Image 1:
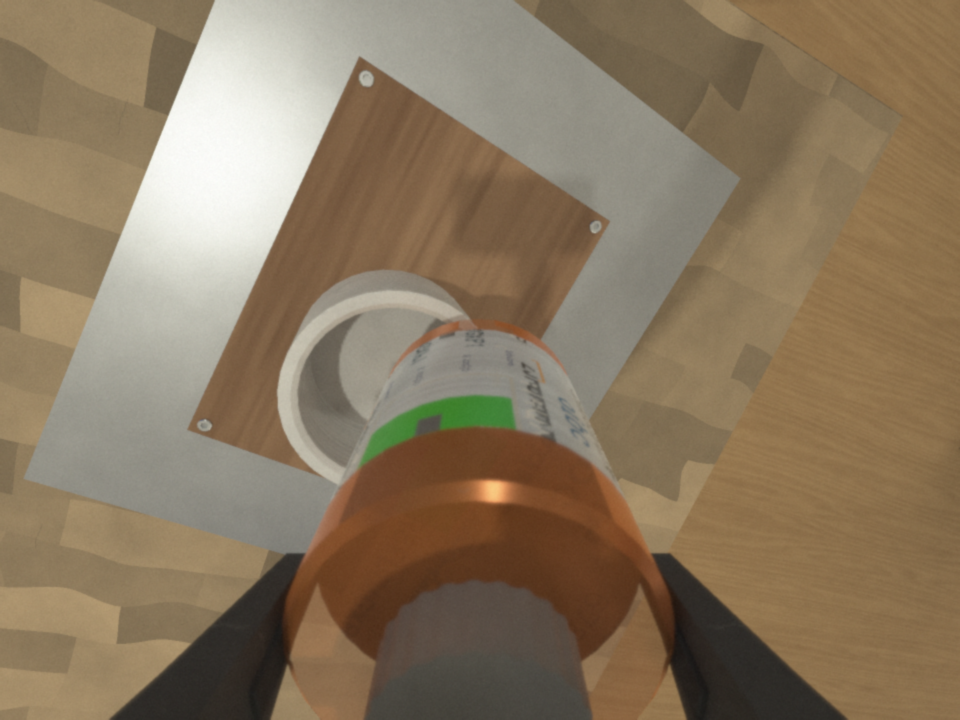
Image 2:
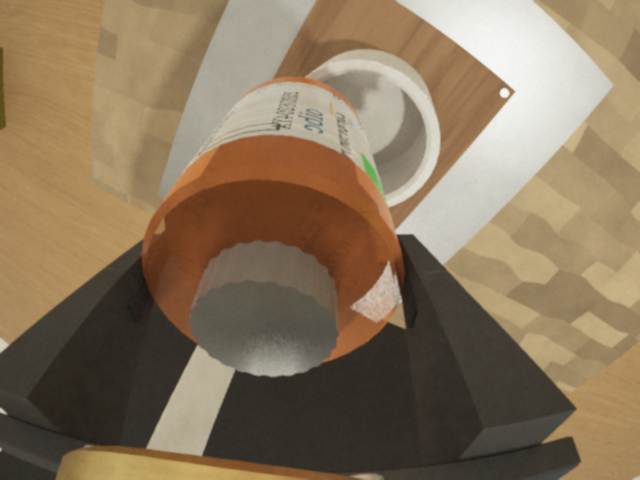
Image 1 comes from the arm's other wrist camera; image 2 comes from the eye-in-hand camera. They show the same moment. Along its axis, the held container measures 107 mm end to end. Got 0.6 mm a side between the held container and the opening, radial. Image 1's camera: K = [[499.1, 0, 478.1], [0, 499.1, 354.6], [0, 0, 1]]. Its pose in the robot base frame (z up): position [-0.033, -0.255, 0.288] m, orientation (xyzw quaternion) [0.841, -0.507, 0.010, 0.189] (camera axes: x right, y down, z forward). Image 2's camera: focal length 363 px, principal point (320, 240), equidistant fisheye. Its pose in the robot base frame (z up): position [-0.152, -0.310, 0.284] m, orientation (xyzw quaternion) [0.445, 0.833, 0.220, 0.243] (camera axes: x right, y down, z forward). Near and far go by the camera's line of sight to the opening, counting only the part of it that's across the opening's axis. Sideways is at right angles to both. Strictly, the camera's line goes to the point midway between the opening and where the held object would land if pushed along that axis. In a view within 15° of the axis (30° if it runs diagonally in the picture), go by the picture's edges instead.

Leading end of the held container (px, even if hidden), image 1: (478, 408)
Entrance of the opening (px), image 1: (394, 399)
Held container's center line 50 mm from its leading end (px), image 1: (478, 495)
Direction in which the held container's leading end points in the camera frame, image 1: [0.00, -0.32, 0.95]
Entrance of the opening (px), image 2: (357, 141)
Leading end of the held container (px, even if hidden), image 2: (293, 144)
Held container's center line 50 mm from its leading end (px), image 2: (283, 199)
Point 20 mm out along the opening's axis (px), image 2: (352, 157)
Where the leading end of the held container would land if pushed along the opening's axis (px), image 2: (300, 135)
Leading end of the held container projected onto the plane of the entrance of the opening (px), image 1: (471, 394)
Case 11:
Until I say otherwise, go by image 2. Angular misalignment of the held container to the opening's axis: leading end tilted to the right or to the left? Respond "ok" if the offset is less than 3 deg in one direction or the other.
Left
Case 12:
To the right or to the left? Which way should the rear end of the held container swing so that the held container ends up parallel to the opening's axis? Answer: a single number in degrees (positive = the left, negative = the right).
11
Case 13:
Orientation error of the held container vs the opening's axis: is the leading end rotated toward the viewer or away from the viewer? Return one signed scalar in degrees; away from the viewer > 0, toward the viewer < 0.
6
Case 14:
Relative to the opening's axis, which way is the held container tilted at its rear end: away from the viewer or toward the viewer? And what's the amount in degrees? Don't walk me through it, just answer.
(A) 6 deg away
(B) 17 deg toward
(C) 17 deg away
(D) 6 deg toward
D
